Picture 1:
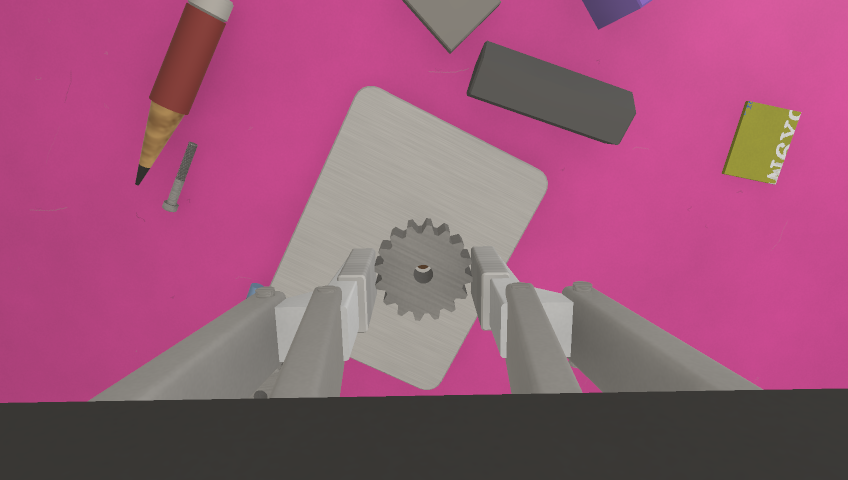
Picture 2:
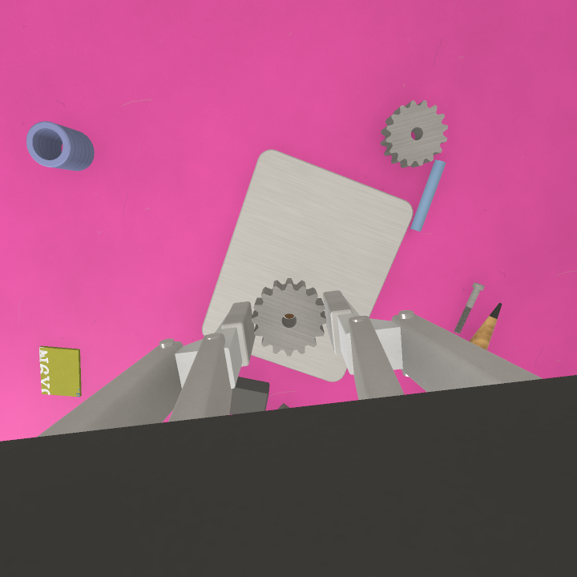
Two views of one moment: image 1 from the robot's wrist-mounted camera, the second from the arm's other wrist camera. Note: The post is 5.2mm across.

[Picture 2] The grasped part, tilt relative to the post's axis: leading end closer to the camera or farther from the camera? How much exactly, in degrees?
0 degrees

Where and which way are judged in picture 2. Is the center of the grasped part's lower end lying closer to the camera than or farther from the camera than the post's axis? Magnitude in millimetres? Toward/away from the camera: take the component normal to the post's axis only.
Closer, 0.5 mm
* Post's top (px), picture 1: [422, 262]
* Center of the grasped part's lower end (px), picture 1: [423, 263]
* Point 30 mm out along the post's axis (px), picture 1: [423, 290]
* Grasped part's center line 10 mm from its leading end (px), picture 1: [423, 272]
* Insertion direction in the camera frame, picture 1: [0.00, -0.22, 0.97]
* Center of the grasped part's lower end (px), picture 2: [289, 312]
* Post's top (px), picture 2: [289, 313]
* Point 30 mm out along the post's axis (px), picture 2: [289, 335]
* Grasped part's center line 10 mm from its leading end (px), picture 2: [289, 319]
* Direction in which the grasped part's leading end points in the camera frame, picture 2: [0.00, -0.22, 0.97]
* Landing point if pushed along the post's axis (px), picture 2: [289, 312]
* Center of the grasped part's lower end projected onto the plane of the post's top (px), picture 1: [423, 263]
